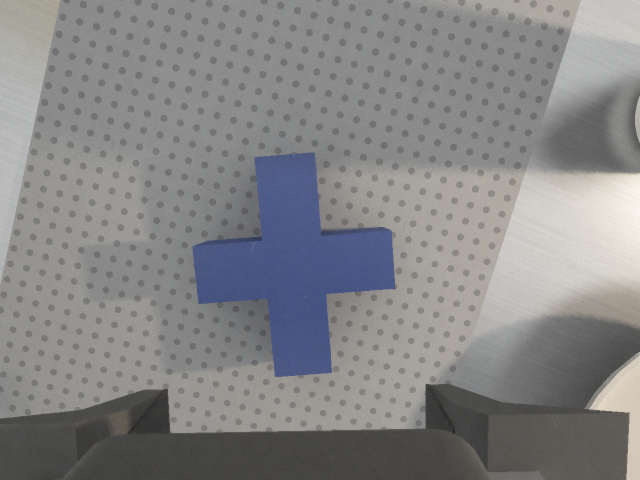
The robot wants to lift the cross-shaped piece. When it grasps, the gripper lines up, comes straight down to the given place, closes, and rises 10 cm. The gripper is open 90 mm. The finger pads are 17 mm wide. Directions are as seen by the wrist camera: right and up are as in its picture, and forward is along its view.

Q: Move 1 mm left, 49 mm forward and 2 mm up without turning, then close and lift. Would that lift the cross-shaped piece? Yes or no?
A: No
